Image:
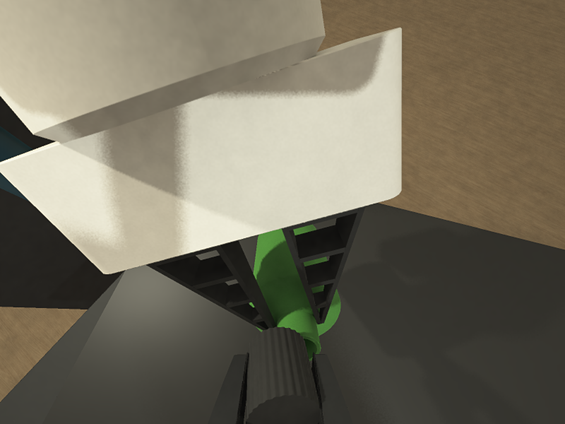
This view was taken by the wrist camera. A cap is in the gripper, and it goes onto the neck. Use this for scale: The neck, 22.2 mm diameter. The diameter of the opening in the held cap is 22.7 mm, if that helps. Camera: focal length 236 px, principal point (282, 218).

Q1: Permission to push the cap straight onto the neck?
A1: Not yet. Tilt the cap's back end 5 deg left and 5 deg farther from the camera, pivoting on its leading end. Shift the cap 10.6 mm right and 10.2 mm farther from the camera. Then push it straight on.
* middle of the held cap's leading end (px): (276, 348)
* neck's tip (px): (298, 350)
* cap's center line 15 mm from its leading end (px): (280, 381)
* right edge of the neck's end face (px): (320, 349)
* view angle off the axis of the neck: 56 deg
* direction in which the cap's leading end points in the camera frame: [-0.12, -0.36, 0.93]
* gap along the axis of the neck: 5.6 mm
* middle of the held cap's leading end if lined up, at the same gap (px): (300, 361)
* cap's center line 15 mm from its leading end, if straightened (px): (276, 383)
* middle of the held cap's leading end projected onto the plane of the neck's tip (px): (276, 337)
